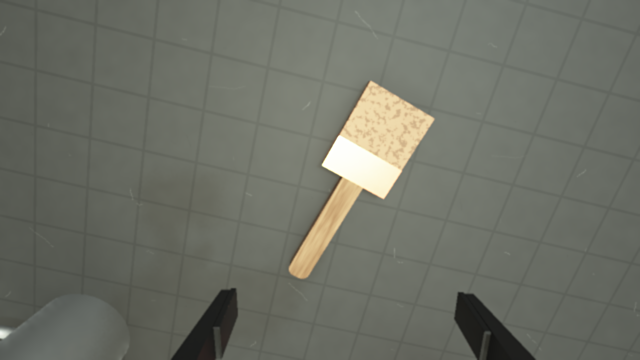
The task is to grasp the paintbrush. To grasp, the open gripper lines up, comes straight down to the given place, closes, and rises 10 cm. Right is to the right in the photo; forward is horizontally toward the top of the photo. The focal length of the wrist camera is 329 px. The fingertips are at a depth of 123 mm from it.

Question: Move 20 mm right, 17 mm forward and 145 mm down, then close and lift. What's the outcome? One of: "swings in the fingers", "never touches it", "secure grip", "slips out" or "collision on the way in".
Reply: secure grip
